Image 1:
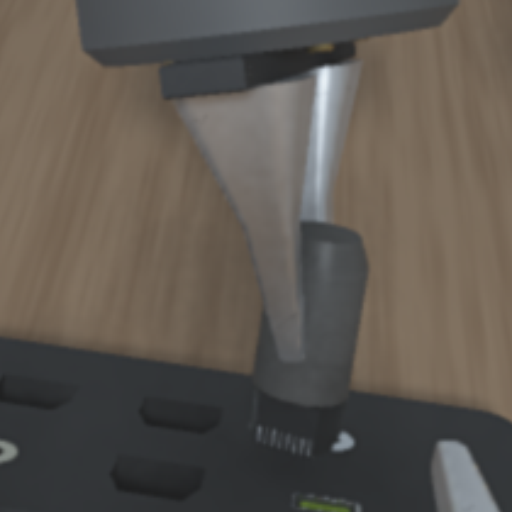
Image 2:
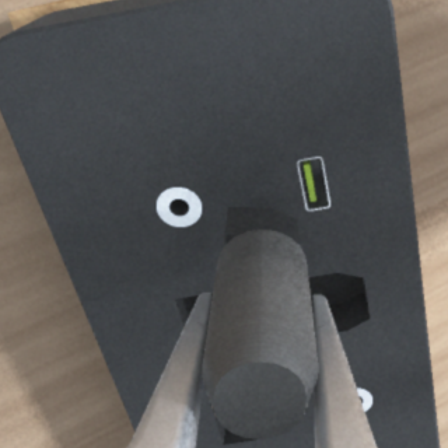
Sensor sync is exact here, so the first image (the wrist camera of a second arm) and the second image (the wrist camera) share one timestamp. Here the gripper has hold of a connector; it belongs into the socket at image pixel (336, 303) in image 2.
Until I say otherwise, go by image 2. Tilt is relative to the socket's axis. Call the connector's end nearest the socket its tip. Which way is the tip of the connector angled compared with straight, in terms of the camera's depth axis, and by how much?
Away from the camera, 2°

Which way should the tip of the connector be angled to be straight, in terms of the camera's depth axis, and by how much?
Toward the camera, 2°

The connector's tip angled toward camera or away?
away

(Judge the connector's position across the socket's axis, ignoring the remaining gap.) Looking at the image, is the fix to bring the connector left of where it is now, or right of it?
The fix is to bring it right.

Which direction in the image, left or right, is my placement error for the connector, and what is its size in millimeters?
Left, 16.5 mm

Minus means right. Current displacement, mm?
16.5 mm

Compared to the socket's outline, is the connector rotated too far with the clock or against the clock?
with

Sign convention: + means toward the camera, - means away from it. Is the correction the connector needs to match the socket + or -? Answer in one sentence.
The correction is -.

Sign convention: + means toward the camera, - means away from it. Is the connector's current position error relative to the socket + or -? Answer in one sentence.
The error is +.

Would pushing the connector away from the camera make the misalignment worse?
No
